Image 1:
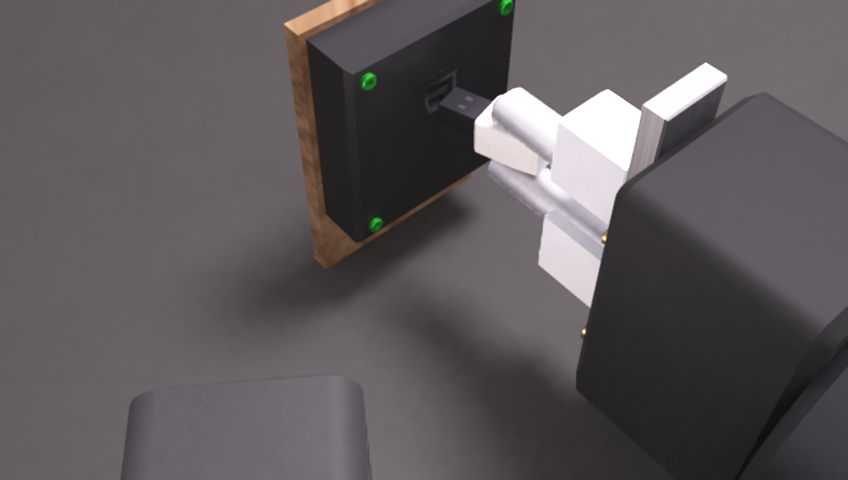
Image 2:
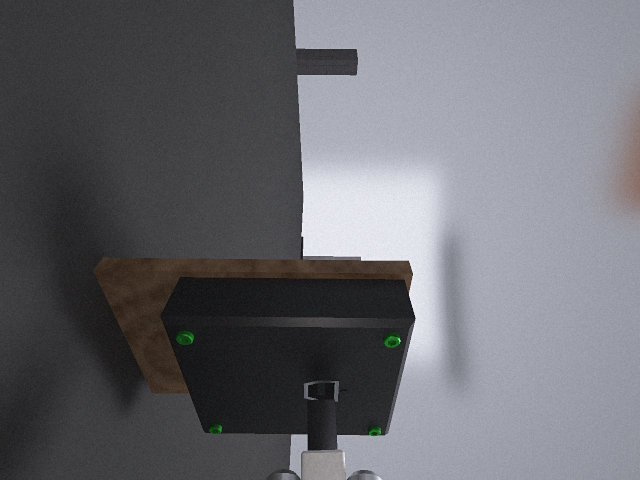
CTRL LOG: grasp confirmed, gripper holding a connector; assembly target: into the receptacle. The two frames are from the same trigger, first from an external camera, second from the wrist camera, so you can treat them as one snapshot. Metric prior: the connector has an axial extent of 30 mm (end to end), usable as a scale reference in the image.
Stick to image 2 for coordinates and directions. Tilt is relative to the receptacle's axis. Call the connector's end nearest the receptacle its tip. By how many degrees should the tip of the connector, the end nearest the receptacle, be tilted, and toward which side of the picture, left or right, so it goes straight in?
2° to the right

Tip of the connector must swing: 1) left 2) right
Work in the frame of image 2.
2

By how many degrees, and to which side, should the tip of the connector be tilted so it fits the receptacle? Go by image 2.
2° to the right

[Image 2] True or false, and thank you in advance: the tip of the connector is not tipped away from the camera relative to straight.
True

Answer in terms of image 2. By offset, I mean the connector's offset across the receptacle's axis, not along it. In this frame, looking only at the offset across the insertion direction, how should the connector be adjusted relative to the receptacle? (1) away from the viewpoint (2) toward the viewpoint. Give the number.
1

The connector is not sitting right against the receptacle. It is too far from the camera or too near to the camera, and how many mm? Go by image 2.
Too near to the camera, by 1.9 mm.

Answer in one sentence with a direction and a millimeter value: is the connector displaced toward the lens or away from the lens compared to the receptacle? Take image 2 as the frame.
It is displaced 1.9 mm toward the lens.
